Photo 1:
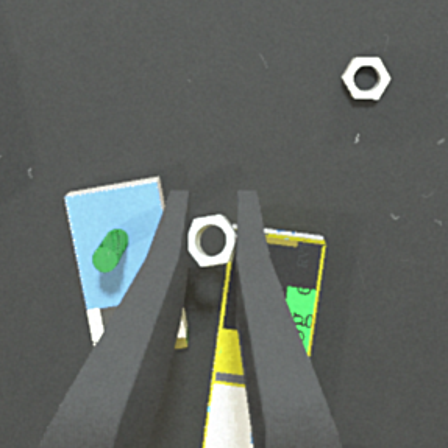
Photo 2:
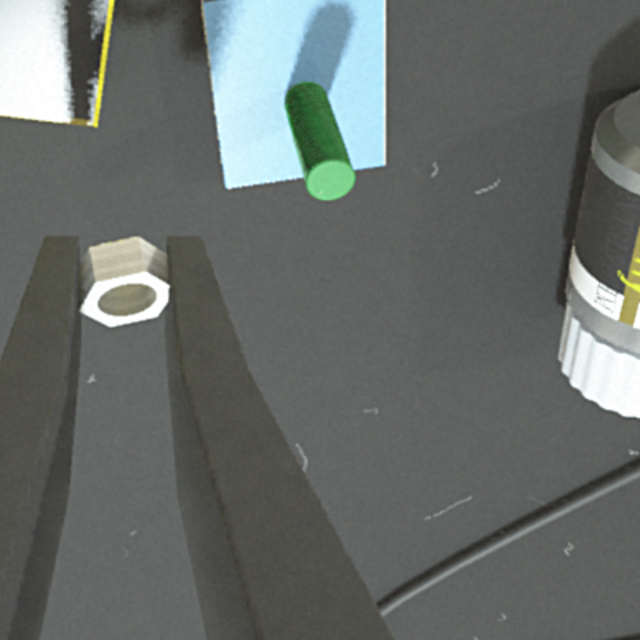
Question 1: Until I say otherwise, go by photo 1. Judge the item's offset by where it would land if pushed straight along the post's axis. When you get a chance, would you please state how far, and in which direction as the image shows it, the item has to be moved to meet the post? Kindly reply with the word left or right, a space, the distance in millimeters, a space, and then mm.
left 24.8 mm
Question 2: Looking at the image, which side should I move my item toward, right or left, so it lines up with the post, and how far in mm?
Left, 24.8 mm
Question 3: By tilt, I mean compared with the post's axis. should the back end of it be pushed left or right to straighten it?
right
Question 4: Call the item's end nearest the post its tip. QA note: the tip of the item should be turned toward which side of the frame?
Left
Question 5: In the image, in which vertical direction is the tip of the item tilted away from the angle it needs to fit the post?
Down
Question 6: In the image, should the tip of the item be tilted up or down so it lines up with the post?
up
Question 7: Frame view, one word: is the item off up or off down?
up
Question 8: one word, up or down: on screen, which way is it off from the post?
up
